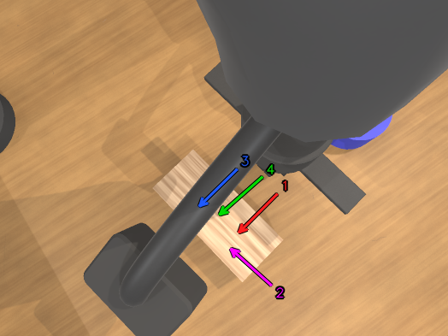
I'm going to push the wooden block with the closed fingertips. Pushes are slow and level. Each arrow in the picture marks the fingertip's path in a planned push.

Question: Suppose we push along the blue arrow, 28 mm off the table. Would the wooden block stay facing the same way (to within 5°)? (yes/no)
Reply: no
